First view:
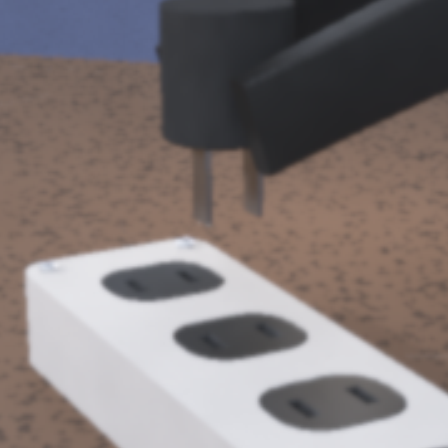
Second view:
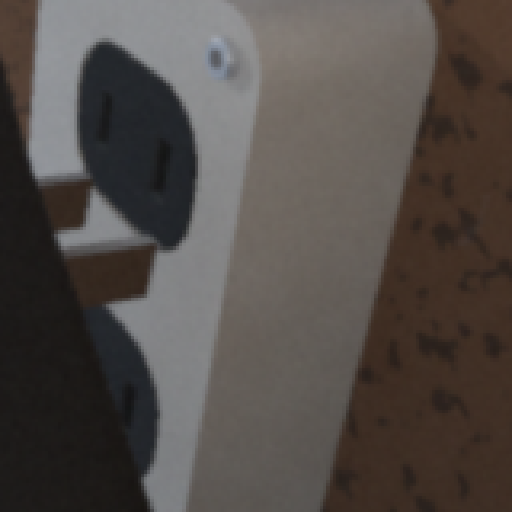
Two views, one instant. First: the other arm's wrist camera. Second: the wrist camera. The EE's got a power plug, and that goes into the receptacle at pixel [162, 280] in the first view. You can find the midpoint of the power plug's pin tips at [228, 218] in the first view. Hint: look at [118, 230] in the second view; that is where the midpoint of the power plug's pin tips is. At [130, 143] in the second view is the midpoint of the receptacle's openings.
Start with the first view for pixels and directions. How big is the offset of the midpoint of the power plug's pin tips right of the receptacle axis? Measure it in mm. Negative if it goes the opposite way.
+14
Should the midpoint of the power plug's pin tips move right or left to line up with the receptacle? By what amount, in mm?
14 mm left
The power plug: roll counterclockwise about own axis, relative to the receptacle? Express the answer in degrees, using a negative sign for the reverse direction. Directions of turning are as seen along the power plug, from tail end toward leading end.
0.0
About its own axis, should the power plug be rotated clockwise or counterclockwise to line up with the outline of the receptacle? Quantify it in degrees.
0.0 degrees
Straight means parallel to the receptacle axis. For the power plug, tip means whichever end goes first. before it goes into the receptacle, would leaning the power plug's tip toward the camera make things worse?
yes
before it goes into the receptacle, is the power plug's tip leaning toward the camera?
yes
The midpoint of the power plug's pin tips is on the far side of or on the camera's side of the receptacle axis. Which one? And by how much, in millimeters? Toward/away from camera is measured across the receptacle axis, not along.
8 mm to the far side
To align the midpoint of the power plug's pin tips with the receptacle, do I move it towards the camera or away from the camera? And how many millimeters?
8 mm towards
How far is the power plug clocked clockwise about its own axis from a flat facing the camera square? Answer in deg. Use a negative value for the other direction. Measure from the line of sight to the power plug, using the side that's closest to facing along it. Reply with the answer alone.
-28.7
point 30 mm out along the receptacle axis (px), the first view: [161, 144]
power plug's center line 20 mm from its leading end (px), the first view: [227, 126]
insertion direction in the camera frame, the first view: [0.00, 0.86, 0.50]
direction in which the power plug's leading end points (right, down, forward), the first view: [0.02, 0.88, 0.47]
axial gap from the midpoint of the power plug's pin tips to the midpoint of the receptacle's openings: 11 mm
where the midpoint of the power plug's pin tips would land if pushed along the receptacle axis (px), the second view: [212, 211]
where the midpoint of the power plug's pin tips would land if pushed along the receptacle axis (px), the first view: [227, 268]
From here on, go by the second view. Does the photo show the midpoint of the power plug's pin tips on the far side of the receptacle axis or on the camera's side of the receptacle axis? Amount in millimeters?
14 mm to the camera's side
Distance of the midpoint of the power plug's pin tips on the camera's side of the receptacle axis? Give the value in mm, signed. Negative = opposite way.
+14
